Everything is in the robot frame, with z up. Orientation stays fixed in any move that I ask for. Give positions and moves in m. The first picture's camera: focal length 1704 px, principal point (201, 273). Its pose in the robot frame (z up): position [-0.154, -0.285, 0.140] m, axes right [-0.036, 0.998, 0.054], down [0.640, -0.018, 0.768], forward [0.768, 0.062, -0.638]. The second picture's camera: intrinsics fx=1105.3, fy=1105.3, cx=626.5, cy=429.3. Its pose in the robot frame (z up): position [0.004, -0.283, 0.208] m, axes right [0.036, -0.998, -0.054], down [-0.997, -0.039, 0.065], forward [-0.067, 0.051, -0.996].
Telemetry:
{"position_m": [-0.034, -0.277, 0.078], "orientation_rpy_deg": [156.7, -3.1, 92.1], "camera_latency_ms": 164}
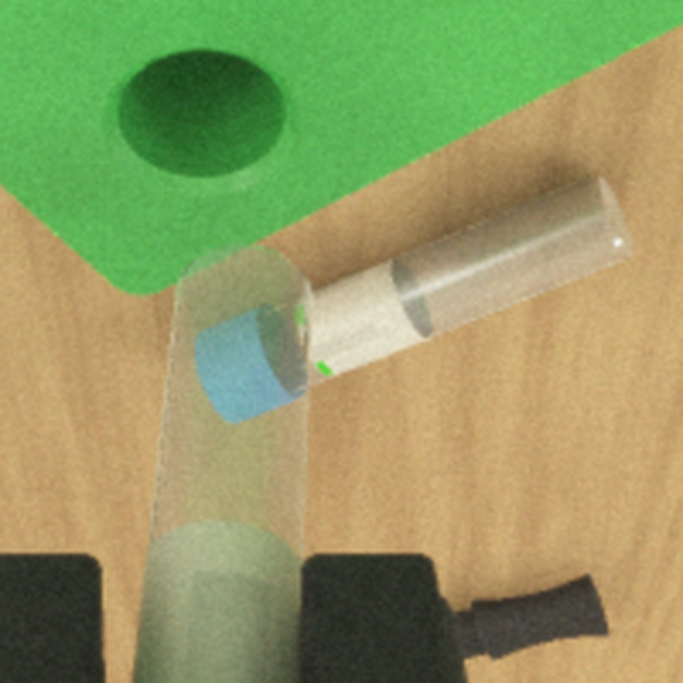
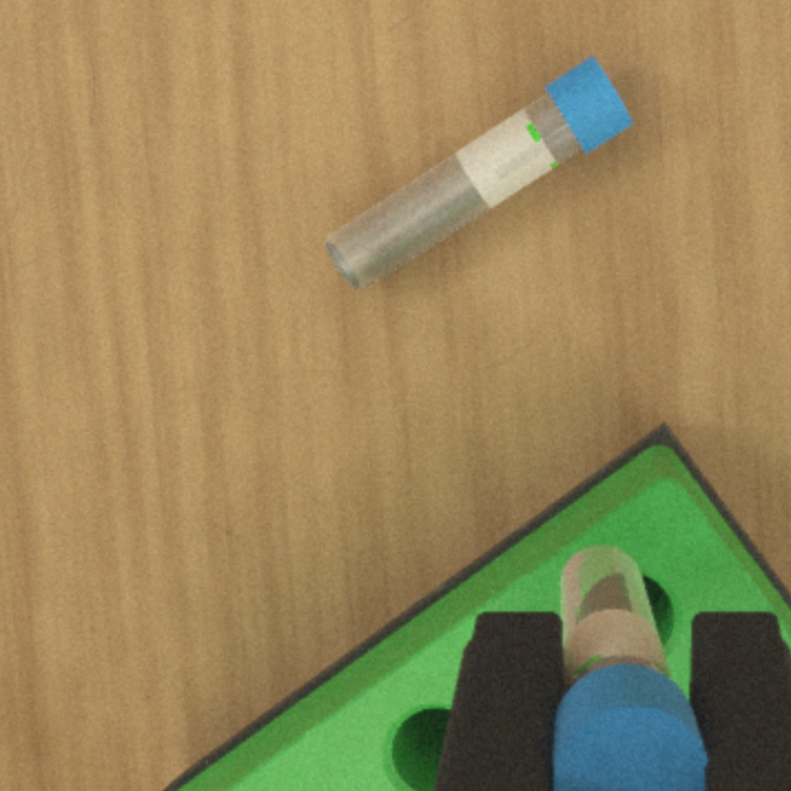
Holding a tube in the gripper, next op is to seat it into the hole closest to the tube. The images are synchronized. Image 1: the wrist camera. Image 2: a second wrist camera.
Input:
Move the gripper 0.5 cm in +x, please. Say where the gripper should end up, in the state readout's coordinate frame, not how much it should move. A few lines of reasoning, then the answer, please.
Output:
Now at [-0.034, -0.277, 0.078]
Move by [0.005, 0.000, 0.000]
x: -0.034 + 0.005 = -0.029
y: -0.277 + 0.000 = -0.277
z: 0.078 + 0.000 = 0.078
Answer: [-0.029, -0.277, 0.078]
